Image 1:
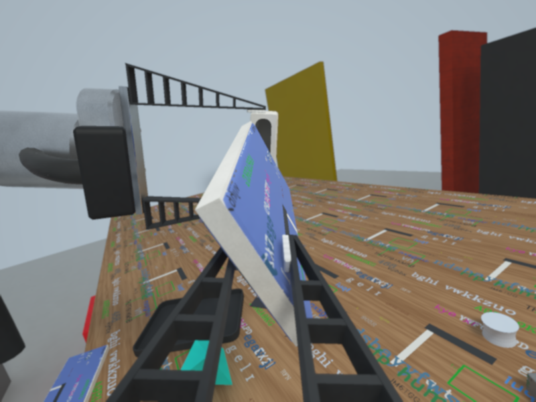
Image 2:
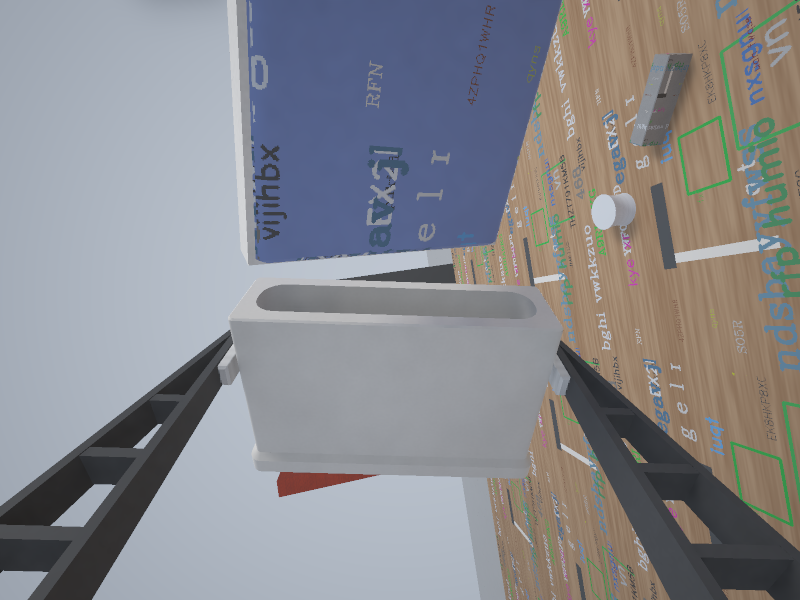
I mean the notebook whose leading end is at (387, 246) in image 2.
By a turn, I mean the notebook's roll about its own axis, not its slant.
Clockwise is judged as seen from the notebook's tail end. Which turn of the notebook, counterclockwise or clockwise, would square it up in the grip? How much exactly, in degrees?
clockwise, 30 degrees
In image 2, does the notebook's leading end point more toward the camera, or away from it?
away
